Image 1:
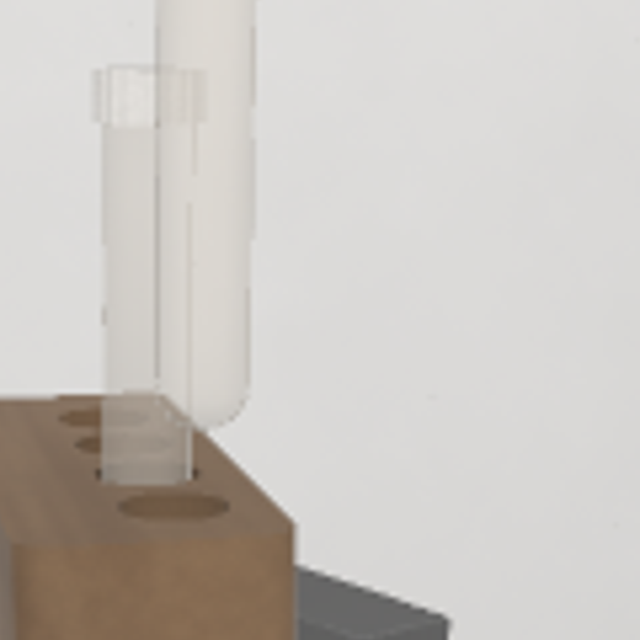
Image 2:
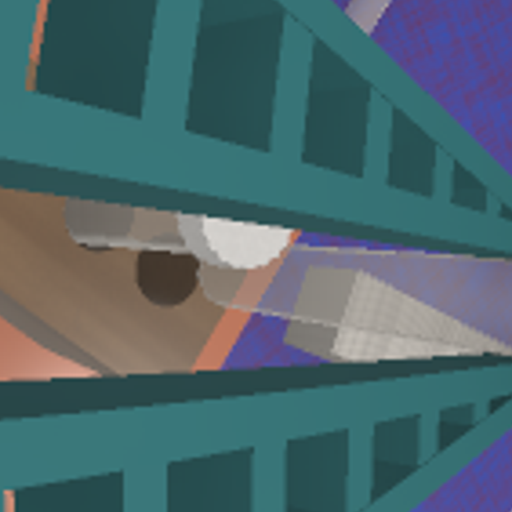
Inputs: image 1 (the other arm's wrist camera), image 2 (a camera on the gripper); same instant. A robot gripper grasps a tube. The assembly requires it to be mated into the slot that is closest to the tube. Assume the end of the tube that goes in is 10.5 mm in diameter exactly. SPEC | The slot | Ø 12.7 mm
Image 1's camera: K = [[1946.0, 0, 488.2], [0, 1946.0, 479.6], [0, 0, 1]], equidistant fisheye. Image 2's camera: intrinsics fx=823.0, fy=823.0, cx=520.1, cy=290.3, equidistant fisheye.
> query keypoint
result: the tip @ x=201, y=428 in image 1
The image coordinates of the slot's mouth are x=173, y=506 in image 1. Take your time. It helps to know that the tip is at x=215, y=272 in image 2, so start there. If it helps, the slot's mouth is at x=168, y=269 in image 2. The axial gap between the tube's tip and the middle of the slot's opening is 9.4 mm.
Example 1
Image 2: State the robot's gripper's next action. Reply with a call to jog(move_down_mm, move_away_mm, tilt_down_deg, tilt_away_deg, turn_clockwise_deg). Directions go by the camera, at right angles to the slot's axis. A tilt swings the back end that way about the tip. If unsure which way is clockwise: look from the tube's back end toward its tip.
jog(0.6, -4.1, 0, 0, 0)
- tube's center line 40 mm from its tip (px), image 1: x=206, y=58
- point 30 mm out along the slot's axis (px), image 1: x=174, y=237
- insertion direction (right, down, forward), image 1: [-0.04, 0.97, 0.23]
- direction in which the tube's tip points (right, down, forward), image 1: [-0.04, 0.97, 0.23]
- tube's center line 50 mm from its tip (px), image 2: x=423, y=297
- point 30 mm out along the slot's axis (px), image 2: x=260, y=281
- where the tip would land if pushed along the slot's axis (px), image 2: x=189, y=269
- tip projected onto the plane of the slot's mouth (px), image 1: x=201, y=512
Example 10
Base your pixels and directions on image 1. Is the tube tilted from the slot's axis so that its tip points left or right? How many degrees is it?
0°
